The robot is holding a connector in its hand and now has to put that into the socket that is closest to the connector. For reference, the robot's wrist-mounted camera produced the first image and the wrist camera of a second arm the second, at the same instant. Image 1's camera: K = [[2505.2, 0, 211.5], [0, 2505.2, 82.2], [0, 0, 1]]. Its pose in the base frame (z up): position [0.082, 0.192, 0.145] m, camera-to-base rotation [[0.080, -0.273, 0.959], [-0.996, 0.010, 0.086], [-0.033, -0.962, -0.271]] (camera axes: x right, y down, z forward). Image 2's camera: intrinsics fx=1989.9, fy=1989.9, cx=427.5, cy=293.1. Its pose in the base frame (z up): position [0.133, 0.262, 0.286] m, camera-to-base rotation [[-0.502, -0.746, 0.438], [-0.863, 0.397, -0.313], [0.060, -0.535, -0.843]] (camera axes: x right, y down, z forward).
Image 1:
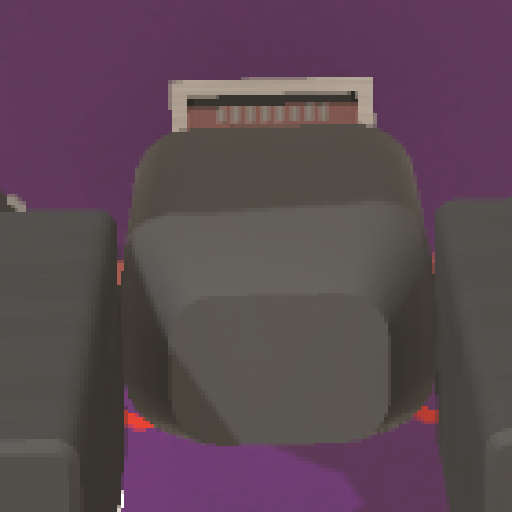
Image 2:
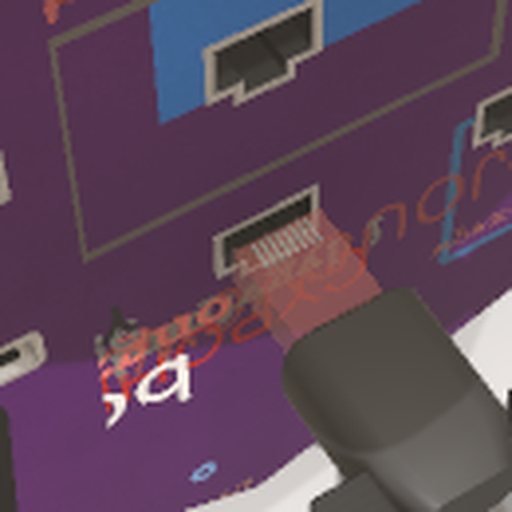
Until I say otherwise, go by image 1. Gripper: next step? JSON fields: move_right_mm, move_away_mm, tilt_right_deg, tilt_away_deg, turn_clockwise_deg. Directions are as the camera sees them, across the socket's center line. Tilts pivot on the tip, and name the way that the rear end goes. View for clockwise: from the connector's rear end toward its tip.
{"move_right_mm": 0.0, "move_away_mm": 0.0, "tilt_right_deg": 0, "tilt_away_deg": 0, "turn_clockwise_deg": 0}
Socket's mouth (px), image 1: [273, 141]
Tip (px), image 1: [273, 150]
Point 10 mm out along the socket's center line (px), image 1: [274, 186]
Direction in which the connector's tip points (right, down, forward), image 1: [0.02, -0.27, 0.96]
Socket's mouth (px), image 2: [267, 232]
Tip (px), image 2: [276, 244]
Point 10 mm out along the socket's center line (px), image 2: [312, 293]
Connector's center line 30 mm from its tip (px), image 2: [420, 438]
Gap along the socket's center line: 2.1 mm
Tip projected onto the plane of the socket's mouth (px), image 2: [267, 232]
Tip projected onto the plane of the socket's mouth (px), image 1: [273, 141]
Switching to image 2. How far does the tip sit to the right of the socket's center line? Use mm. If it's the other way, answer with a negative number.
0.0
